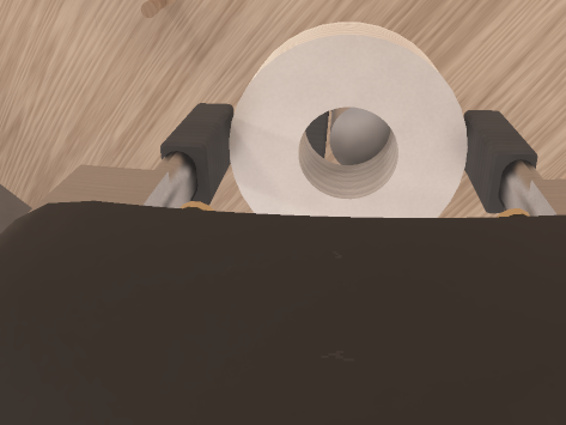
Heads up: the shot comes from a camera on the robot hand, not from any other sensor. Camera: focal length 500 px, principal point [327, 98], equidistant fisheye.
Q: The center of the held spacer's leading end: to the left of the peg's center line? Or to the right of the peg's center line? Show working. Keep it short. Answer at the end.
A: Leading end at [348, 125], peg at [368, 140]
Gap along the axis ≈ 1.6 mm
Pushed straight on, it lands at [347, 123]
Its miss has a component of 19.0 px to the left
Scale that way ≈ 3.74 px/mm
Offset = 19.0 / 3.74 = 5.1 mm
Final answer: left

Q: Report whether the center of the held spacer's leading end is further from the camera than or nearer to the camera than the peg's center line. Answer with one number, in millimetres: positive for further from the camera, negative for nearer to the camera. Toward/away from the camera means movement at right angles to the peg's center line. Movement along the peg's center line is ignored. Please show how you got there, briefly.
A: Leading end at [348, 125], peg at [368, 140]
Gap along the axis ≈ 1.6 mm
Pushed straight on, it lands at [347, 123]
Its miss has a component of 17.6 px nearer to the camera
Scale that way ≈ 3.49 px/mm
Offset = 17.6 / 3.49 = 5.0 mm
Final answer: -5.0
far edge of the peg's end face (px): [370, 174]
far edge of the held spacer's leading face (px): [354, 216]
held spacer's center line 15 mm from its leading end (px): [348, 147]
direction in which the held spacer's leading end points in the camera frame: [0.03, -0.29, 0.96]
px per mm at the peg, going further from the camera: 3.4
